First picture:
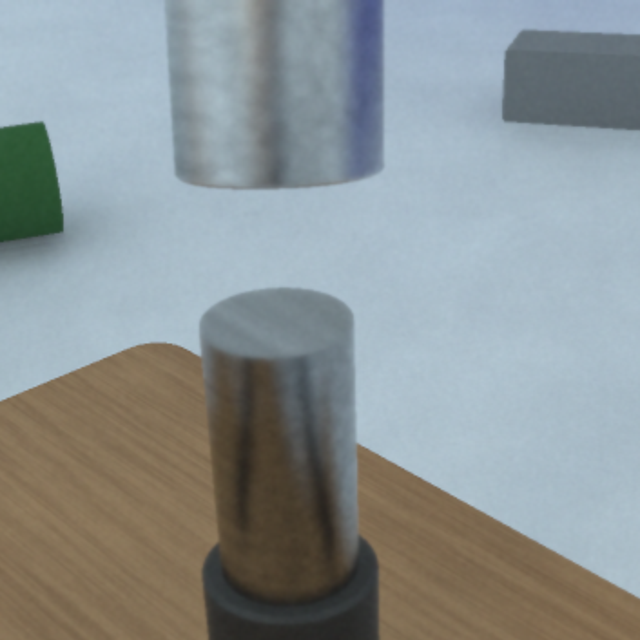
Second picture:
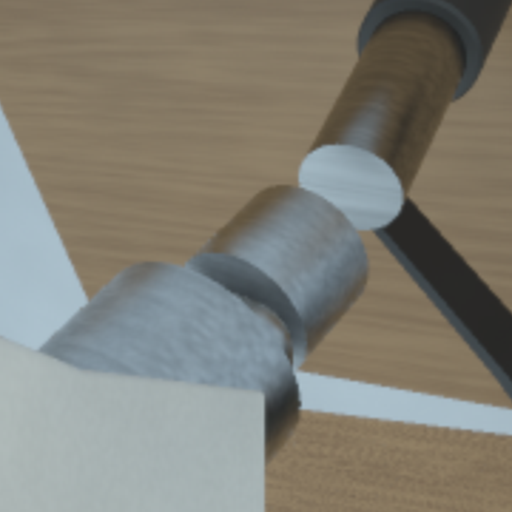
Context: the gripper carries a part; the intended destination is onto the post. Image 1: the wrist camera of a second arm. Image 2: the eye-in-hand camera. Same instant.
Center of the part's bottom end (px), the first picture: [279, 172]
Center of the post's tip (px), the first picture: [276, 321]
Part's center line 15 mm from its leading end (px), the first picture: [274, 7]
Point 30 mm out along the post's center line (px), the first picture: [259, 16]
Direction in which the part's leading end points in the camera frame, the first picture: [0.04, 0.93, 0.37]
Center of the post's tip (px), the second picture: [349, 188]
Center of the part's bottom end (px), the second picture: [304, 249]
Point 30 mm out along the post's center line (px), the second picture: [272, 342]
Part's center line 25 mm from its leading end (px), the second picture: [201, 359]
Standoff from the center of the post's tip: 14.8 mm
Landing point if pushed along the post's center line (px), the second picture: [342, 176]
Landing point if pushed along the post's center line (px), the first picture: [286, 311]
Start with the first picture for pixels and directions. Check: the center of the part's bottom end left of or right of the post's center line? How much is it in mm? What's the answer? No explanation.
Right, 1.1 mm
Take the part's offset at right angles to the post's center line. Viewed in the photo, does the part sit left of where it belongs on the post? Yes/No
No
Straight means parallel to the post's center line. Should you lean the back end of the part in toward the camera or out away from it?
toward
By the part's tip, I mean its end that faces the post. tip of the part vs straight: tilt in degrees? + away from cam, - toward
-12°
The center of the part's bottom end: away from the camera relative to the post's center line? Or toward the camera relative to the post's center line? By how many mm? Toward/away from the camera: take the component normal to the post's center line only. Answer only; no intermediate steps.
Away, 2.1 mm
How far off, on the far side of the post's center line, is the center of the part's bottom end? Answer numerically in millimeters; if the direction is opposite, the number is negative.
+2.1
